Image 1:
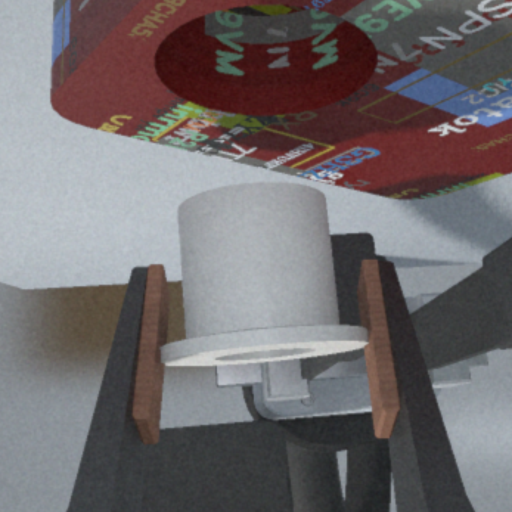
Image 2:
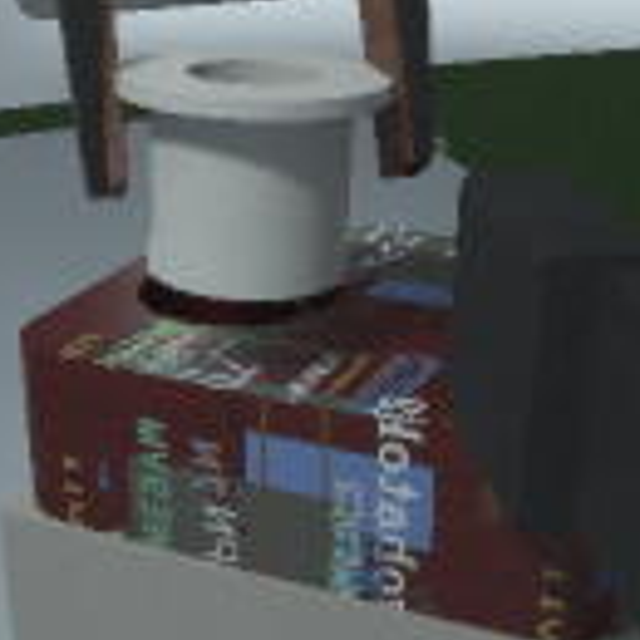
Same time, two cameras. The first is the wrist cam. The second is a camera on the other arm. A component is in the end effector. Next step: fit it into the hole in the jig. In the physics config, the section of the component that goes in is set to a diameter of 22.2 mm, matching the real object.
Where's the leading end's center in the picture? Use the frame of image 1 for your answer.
[252, 207]

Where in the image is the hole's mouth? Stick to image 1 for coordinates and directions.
[266, 69]

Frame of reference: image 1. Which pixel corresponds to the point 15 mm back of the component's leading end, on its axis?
[260, 305]

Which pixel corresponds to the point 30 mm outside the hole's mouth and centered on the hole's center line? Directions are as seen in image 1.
[272, 315]

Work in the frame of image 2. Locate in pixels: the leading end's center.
[246, 266]

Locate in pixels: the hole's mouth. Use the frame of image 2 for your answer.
[240, 288]

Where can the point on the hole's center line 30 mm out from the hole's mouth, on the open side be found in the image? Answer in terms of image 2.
[232, 60]

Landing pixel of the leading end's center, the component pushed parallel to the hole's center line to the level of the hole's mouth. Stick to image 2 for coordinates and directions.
[248, 354]

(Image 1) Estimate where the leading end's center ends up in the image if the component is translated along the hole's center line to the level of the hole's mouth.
[250, 139]

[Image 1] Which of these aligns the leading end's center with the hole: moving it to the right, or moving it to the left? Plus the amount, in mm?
2.3 mm right

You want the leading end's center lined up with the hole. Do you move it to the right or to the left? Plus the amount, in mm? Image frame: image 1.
2.3 mm right

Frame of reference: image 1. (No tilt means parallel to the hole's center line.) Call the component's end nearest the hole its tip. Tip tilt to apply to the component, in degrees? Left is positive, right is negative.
-4°

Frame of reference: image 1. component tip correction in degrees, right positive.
4

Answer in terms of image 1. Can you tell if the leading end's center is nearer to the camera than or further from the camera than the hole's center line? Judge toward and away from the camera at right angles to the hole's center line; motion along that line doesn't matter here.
further

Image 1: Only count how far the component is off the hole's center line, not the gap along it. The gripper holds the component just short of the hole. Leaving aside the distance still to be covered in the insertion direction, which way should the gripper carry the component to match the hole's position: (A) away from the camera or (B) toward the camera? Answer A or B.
B
